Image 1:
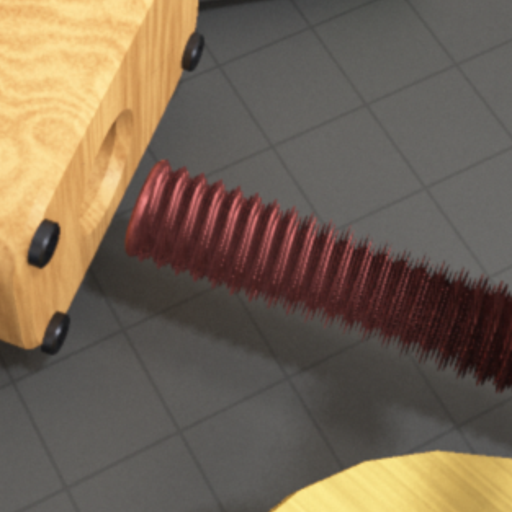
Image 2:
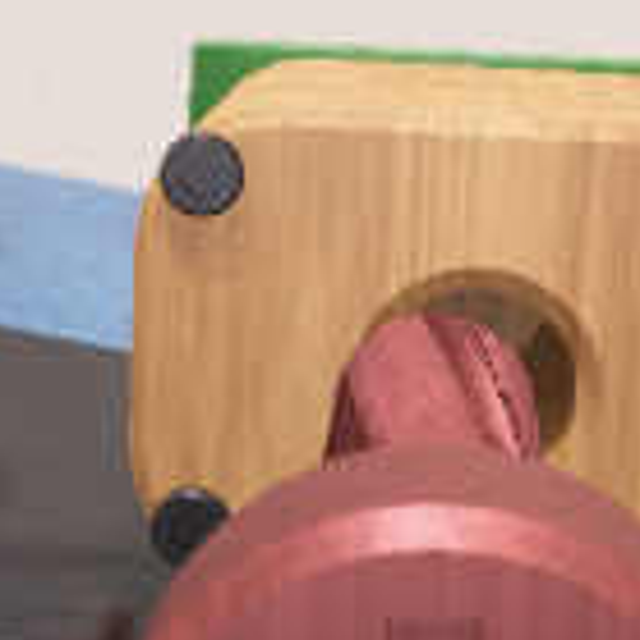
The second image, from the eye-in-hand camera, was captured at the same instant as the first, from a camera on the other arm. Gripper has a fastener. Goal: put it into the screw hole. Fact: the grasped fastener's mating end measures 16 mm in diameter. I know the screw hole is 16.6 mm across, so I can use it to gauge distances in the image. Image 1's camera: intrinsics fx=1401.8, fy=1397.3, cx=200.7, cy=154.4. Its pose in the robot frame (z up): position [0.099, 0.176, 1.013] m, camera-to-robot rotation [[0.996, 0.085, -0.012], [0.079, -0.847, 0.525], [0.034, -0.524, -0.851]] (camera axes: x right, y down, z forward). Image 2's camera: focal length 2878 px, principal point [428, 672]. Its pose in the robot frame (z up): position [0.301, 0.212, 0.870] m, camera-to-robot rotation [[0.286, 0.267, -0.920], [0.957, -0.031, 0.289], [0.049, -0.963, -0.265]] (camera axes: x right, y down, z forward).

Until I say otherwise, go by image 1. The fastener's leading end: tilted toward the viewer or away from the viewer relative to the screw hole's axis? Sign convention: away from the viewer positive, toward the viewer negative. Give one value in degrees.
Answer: -0.7

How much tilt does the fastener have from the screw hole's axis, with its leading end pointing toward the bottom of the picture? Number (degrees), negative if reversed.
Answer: -0.4

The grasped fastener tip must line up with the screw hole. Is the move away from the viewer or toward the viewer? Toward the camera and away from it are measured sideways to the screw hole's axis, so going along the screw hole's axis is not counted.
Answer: Away

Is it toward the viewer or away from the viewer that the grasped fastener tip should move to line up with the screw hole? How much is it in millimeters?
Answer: Away, 1.5 mm

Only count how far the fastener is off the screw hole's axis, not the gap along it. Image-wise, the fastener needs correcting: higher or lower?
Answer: Higher

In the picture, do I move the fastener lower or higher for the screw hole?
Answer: Move it higher in the picture.
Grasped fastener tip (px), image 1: [143, 206]
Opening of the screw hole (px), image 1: [107, 172]
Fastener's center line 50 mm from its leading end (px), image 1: [463, 323]
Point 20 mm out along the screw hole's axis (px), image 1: [230, 215]
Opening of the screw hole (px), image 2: [475, 393]
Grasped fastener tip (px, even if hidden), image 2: [432, 409]
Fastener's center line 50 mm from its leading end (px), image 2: [433, 561]
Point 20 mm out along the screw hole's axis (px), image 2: [479, 439]
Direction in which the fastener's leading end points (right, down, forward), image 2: [0.00, -0.28, 0.96]
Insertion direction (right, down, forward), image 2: [0.00, -0.26, 0.96]
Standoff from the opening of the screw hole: 7.4 mm
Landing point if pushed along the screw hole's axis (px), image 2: [432, 393]
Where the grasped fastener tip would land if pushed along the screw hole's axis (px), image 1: [98, 190]
